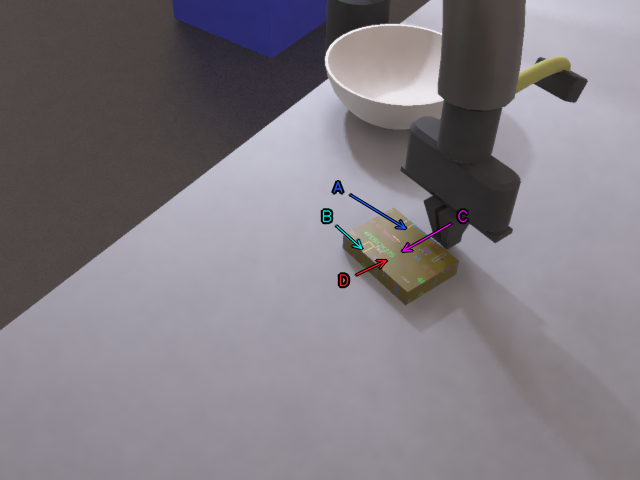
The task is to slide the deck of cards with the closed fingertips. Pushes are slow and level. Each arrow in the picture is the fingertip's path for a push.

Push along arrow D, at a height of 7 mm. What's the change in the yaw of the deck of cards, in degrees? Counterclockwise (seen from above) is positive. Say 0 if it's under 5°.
0
